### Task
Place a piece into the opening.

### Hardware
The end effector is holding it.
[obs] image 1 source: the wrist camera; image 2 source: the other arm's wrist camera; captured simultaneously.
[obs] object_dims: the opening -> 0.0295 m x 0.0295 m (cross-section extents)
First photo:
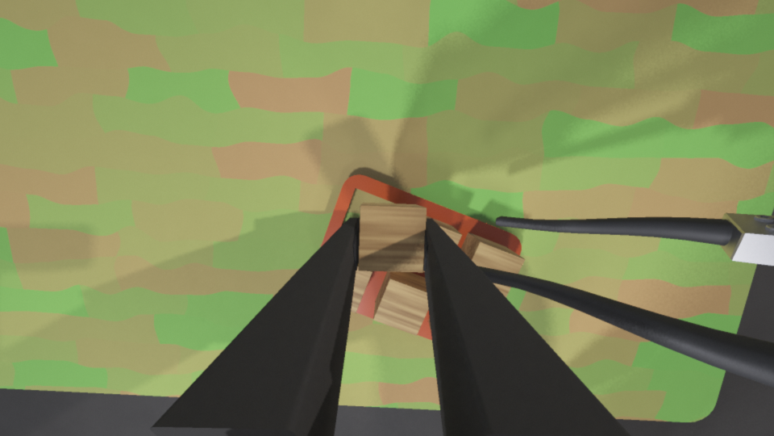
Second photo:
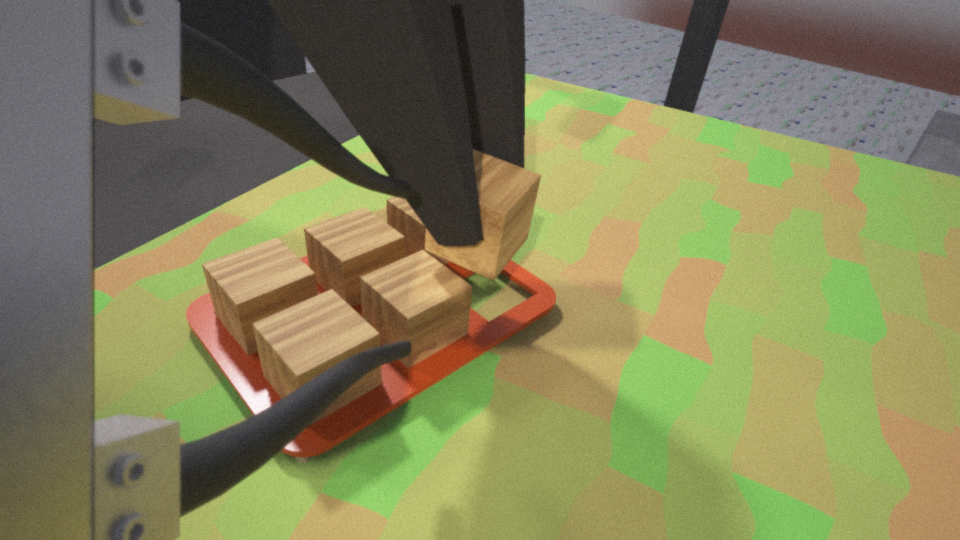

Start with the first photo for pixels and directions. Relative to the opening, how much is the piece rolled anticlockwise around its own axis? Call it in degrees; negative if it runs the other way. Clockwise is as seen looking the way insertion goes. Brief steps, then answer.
Across its leading end, its midline runs from (362, 228) to (414, 230)
Matched to the opening, that would run from (363, 220) to (412, 238)
So it's rolled about 19° anticlockwise
Answer: 19

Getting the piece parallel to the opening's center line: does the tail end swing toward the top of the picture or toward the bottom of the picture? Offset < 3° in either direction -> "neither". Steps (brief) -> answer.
Leading end at (388, 229)
20 mm back along its center line: (390, 235)
If it were straight, that would be at (387, 238)
The difference has a component of 2.7 px toward the top of the picture
At about 2.06 px/mm, that's 2.7 / 2.06 = 1.3 mm
Its tail end leans asin(1.3 / 20) = 4° that way, so its leading end points toward the bottom of the picture
Answer: Down

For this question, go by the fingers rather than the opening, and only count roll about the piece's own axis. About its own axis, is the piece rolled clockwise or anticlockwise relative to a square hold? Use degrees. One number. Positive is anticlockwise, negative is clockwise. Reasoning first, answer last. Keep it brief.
Across its leading end, its midline runs from (362, 228) to (414, 230)
Square in the fingers, that would run from (362, 229) to (414, 229)
So it's rolled about 2° clockwise
Answer: -2

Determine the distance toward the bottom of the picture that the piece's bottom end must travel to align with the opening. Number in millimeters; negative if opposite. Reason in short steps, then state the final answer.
Leading end at (388, 229), opening at (368, 216)
Gap along the axis ≈ 30.0 mm
Pushed straight in, it lands at (388, 220)
Its miss has a component of 3.0 px toward the bottom of the picture
Scale that way ≈ 1.49 px/mm
Offset = 3.0 / 1.49 = 2.0 mm
Answer: -2.0

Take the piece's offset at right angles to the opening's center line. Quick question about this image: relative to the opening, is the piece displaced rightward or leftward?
It's displaced rightward.

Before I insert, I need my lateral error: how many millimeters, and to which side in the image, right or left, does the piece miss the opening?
13.5 mm, right

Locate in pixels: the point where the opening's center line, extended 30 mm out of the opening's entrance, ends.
(363, 226)

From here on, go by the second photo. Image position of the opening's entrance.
(489, 288)

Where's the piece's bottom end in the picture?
(477, 244)

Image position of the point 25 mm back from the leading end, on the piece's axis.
(485, 189)

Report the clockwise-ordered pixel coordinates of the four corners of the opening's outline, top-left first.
(441, 284), (490, 260), (538, 292), (489, 321)

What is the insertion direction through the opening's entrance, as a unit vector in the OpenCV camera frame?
[-0.08, 0.80, 0.60]

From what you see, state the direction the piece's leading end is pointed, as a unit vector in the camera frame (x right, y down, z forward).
[-0.11, 0.74, 0.66]

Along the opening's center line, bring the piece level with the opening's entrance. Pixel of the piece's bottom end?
(471, 304)

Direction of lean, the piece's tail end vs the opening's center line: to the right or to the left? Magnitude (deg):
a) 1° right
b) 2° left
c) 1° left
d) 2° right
d

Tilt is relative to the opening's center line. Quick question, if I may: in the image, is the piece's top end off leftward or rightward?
It is off 2° rightward.
